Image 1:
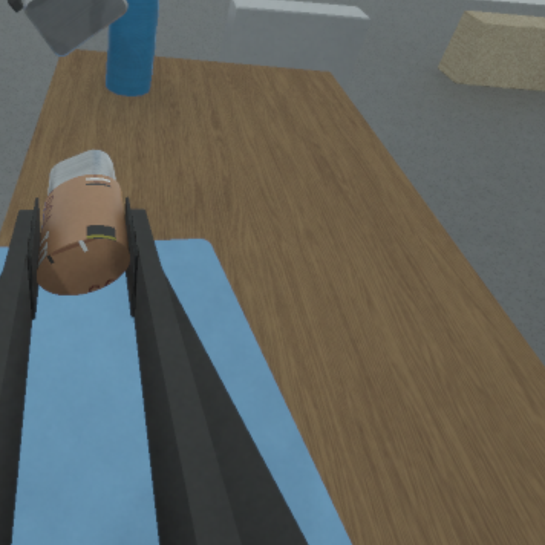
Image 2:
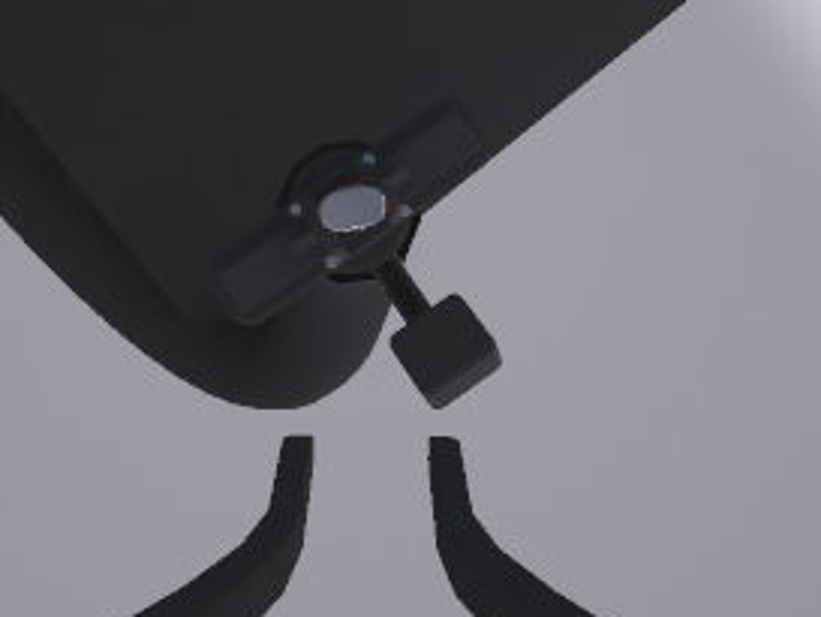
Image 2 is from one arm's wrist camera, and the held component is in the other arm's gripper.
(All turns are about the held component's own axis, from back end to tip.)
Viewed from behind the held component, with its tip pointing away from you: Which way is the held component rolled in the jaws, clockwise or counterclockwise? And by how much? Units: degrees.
24 degrees counterclockwise
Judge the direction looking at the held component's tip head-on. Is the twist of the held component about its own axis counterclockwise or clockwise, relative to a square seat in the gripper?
Clockwise
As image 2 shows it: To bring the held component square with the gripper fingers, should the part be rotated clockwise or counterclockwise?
Counterclockwise
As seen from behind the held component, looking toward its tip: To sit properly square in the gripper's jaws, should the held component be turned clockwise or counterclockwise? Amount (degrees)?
24 degrees clockwise
